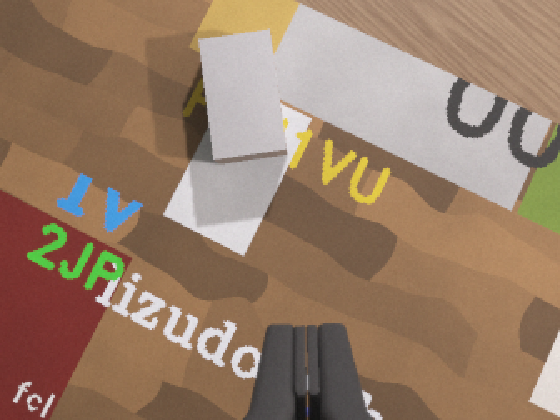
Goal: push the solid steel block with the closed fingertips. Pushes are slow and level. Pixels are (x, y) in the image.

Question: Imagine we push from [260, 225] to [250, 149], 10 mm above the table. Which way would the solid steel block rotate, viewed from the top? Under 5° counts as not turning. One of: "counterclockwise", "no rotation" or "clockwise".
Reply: no rotation
